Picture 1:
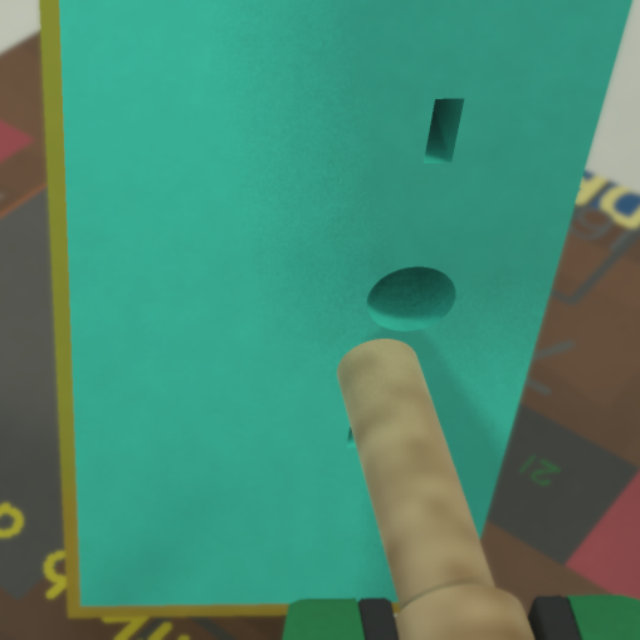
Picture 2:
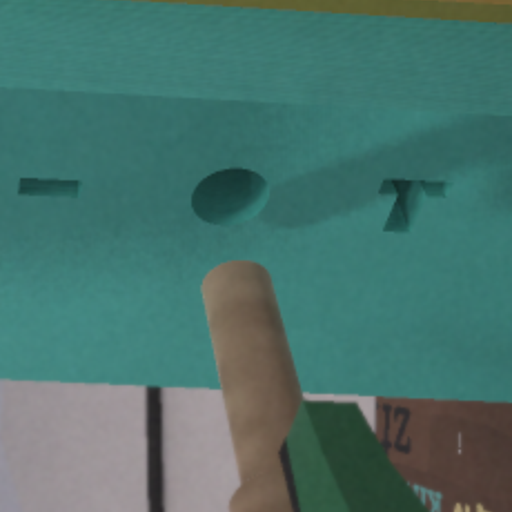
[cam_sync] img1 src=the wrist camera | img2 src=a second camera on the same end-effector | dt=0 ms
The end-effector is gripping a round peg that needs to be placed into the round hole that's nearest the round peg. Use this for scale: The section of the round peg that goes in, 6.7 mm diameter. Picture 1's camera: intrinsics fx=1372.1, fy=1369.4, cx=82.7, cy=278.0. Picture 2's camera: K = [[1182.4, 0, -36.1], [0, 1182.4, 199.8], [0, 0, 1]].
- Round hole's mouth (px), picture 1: (411, 299)
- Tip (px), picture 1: (377, 368)
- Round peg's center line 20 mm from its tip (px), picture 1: (436, 563)
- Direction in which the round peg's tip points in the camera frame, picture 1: [-0.05, -0.65, 0.76]
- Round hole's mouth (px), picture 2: (230, 197)
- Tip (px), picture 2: (236, 285)
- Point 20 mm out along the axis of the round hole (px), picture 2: (269, 351)
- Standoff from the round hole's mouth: 8.1 mm
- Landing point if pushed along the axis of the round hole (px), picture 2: (222, 228)
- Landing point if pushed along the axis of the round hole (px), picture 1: (362, 302)
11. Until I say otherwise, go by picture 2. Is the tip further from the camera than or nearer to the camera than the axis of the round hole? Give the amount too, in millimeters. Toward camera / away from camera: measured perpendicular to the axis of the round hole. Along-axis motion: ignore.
Further, 4.0 mm
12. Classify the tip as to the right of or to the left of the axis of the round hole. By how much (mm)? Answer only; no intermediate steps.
Left, 1.4 mm
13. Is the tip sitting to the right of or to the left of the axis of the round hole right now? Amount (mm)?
Left, 1.4 mm
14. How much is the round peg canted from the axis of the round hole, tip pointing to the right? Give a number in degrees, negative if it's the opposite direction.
0
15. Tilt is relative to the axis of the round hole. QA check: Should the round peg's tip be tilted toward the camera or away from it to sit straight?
The tip should be tilted 3° toward the camera.
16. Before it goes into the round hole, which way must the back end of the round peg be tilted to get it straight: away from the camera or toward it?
The back end must be tilted 3° away from the camera.
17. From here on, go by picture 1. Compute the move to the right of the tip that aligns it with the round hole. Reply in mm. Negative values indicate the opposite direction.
4.1
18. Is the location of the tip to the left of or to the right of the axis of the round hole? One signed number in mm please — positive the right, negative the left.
-4.1
